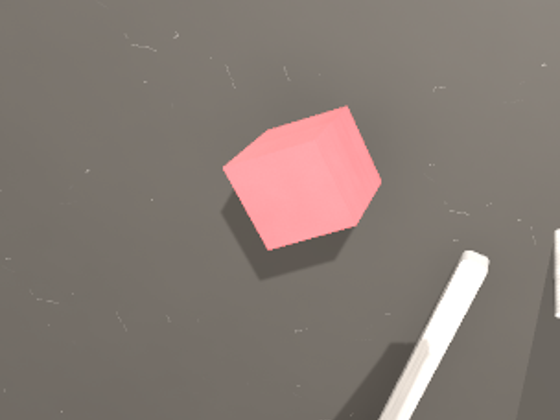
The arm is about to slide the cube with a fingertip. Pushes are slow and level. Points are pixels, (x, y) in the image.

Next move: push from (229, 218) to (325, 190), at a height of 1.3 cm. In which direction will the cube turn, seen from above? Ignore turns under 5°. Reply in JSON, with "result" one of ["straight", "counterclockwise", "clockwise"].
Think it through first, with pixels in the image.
In the image, it goes mostly right.
The center of mass is at (309, 175). Projected to the push's height, it's at (315, 167).
The push's line passes below the center of mass.
Pushing right, below the center of mass, turns it counterclockwise.
Answer: {"result": "counterclockwise"}
